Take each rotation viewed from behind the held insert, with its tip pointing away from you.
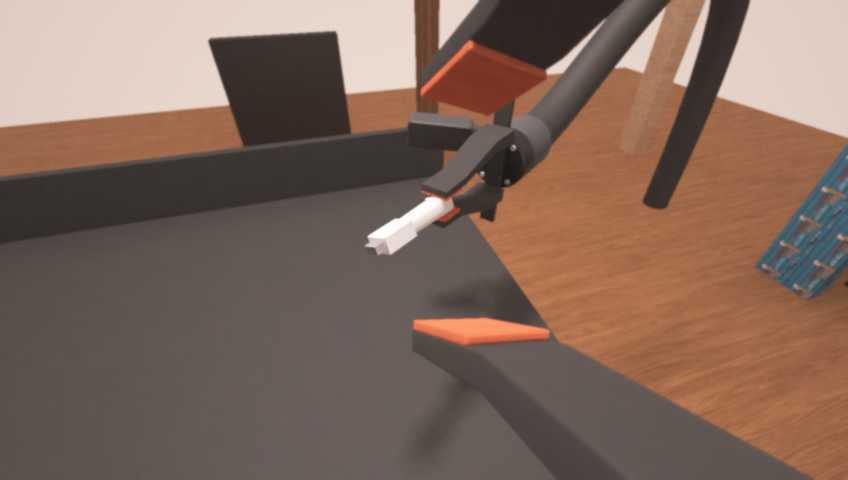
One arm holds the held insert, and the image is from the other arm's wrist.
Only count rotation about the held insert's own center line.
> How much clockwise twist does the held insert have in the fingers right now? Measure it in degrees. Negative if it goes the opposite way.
+21
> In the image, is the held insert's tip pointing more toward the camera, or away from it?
Toward
